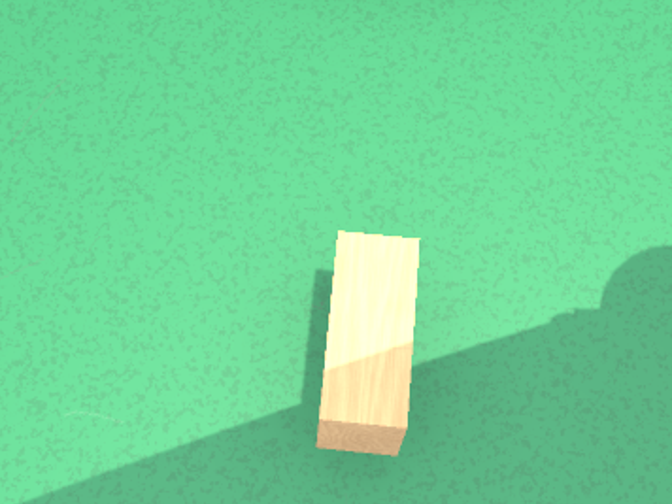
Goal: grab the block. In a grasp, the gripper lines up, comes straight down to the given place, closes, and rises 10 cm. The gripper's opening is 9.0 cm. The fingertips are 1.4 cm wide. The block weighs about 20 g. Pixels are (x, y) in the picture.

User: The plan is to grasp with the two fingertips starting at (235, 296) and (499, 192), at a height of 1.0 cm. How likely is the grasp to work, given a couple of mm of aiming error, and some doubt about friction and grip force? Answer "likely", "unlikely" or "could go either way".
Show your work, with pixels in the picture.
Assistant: Way in: clear.
The fingers overlap it by 1.5 cm from their tips.
They only catch its edge, so the first finger pushes it aside.
Answer: unlikely
